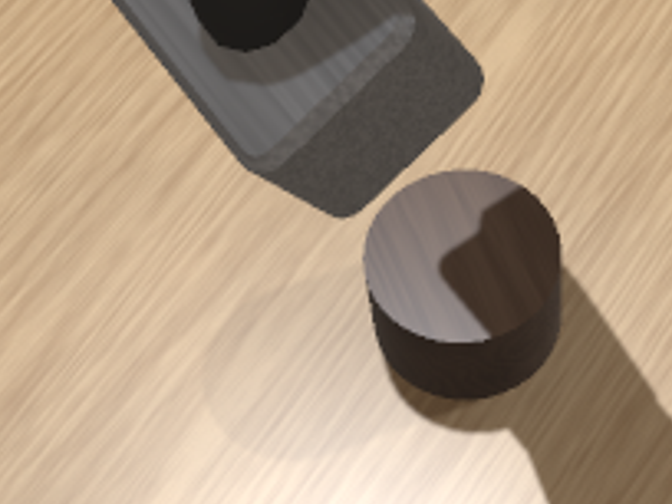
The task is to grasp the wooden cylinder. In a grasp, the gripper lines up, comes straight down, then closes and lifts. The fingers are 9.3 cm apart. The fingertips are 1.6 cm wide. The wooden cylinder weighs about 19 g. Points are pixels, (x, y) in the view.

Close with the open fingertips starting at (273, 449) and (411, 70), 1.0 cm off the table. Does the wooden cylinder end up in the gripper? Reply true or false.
false
